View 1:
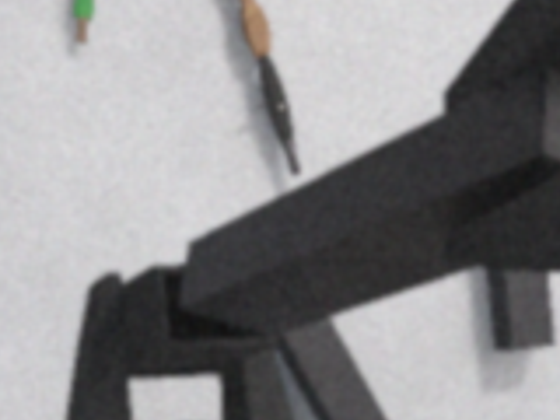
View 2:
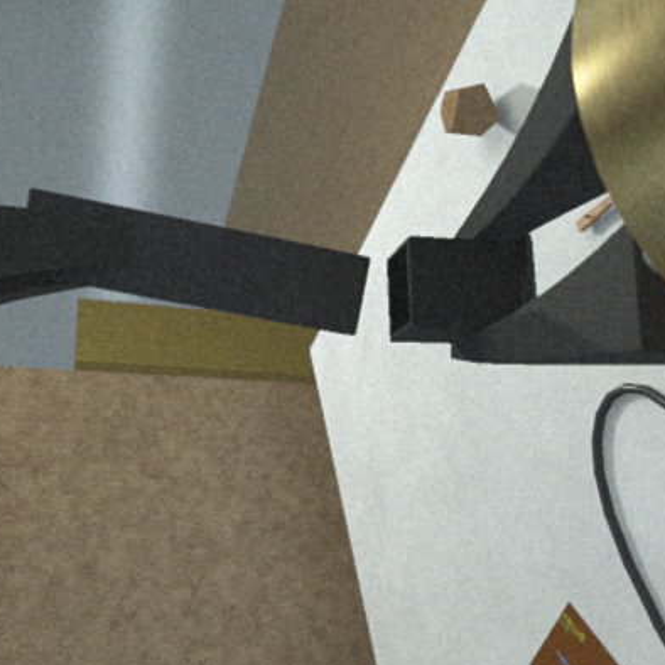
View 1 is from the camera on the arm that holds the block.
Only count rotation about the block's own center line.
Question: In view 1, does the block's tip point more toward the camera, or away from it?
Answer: away
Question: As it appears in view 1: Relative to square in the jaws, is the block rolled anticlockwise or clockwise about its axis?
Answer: clockwise
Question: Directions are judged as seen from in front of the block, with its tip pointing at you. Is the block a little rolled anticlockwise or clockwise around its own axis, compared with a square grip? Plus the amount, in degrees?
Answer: anticlockwise, 11°
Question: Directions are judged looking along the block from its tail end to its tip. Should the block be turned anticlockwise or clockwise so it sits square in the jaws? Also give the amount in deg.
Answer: anticlockwise, 11°
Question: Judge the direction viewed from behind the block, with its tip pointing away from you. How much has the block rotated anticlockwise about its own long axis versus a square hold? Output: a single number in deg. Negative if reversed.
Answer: -11
